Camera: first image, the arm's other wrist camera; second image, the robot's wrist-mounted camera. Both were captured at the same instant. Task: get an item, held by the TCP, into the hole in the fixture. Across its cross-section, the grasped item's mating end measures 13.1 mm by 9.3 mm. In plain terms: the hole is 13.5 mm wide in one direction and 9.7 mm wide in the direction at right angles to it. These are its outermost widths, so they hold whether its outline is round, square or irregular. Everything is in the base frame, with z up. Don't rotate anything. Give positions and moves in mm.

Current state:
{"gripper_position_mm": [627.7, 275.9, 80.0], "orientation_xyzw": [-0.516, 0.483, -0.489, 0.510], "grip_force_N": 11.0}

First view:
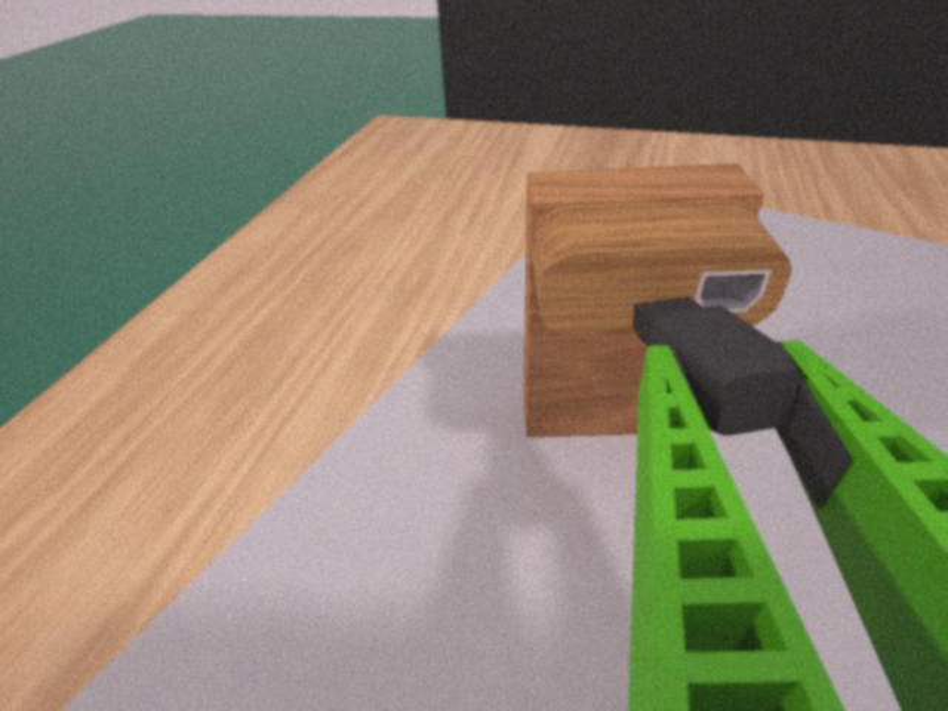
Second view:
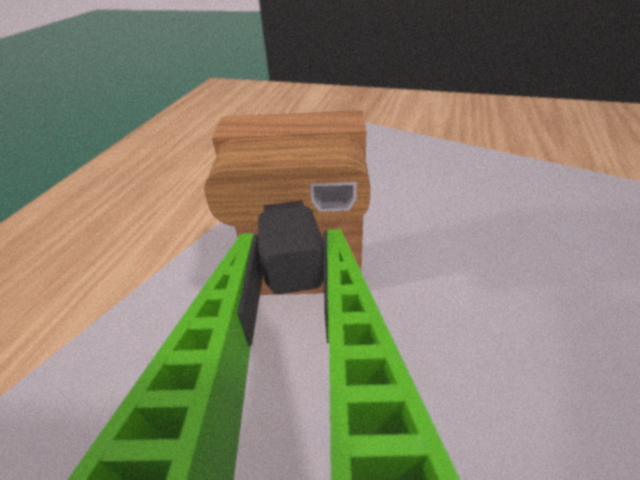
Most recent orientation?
[-0.516, 0.483, -0.489, 0.510]
